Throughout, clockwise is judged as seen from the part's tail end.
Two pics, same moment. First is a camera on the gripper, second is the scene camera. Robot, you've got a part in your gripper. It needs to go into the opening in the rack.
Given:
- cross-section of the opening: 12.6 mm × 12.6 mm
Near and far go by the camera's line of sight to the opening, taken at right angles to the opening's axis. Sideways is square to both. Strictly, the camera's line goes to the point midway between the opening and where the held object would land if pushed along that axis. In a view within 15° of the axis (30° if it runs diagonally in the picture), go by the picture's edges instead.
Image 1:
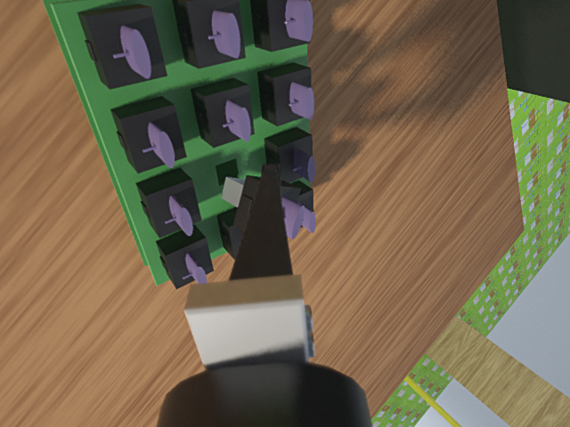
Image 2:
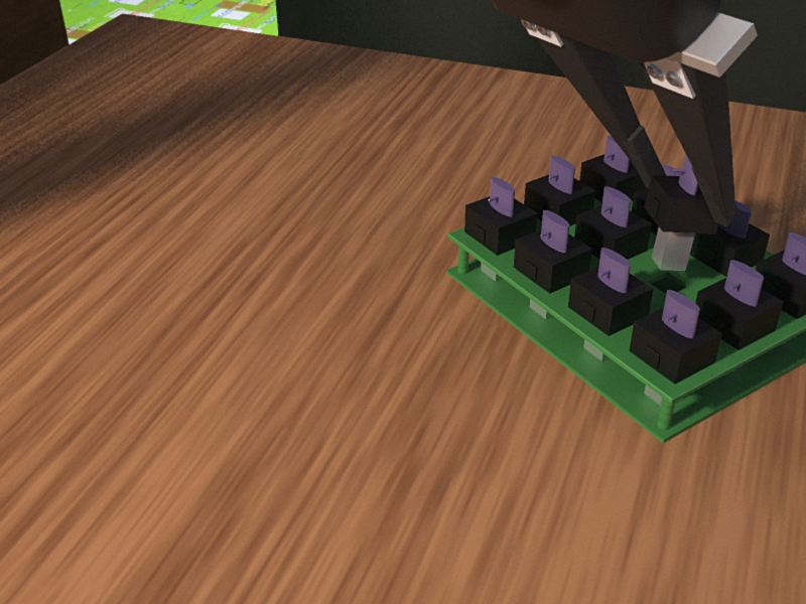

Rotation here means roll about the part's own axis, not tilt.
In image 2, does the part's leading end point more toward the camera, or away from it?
away

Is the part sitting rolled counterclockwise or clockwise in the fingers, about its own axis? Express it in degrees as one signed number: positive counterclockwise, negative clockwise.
-29.2
